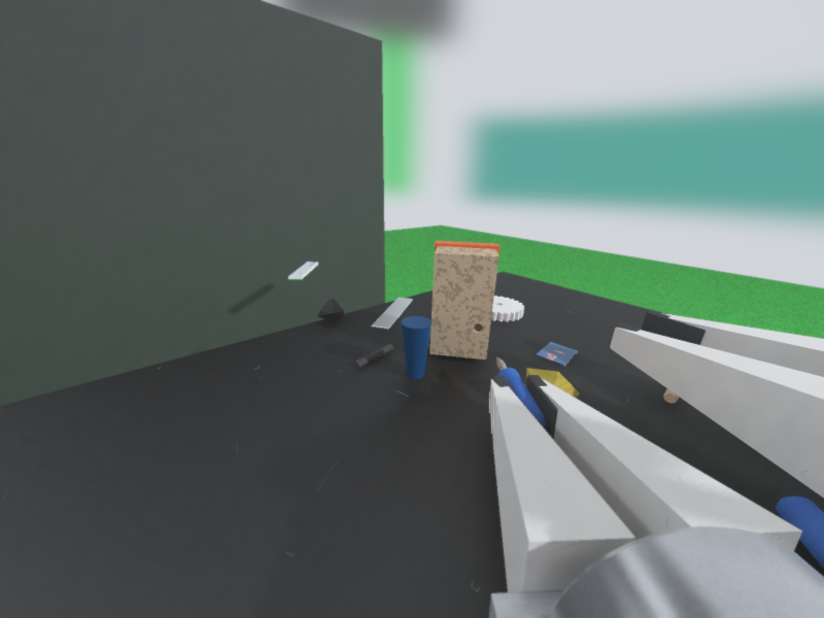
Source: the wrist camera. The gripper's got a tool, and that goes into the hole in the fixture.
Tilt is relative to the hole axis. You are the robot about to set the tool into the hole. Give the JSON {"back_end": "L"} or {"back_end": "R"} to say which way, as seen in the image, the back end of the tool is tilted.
{"back_end": "R"}
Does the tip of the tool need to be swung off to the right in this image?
Yes.
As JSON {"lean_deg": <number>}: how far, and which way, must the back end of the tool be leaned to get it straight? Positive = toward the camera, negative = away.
{"lean_deg": 3}
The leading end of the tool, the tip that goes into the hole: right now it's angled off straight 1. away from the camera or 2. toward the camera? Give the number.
2
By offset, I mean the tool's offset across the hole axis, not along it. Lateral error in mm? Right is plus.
12 mm
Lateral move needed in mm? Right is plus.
-12 mm
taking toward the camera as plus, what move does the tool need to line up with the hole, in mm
+11 mm
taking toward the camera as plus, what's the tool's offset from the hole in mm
-11 mm
